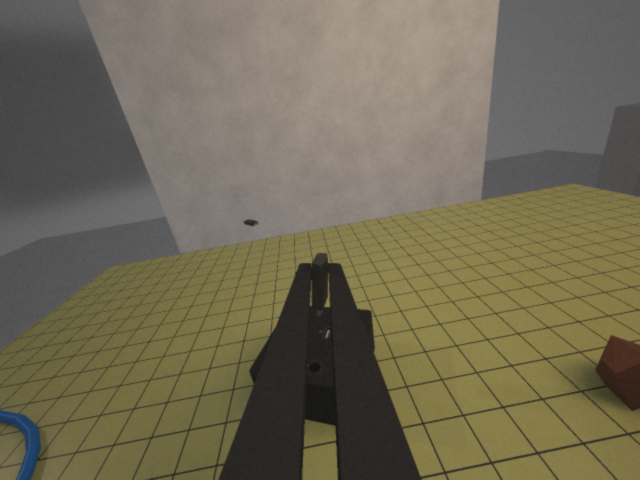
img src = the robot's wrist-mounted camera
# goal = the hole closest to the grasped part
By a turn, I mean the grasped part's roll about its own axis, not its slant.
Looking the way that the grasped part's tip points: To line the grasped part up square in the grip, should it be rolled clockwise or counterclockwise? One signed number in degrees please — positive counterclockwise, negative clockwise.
15

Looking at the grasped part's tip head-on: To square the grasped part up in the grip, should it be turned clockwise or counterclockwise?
Clockwise

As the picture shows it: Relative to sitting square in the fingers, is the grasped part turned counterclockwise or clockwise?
Clockwise

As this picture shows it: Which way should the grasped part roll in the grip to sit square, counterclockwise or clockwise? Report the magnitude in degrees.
15 degrees counterclockwise
